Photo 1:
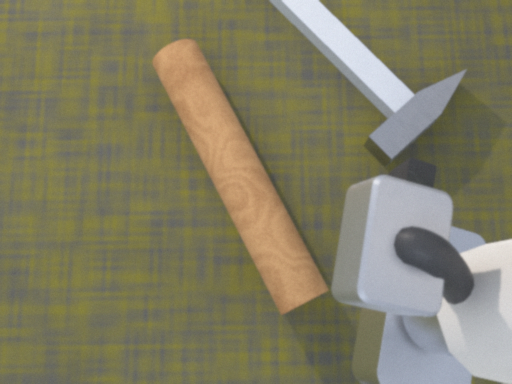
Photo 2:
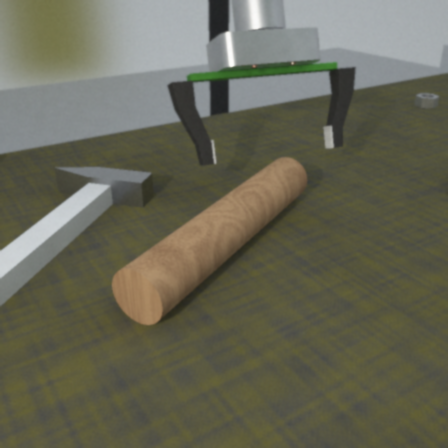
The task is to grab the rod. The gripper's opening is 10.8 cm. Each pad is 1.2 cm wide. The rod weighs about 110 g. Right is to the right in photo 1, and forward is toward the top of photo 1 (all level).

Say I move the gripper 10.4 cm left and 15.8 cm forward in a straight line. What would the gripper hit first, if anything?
Nothing
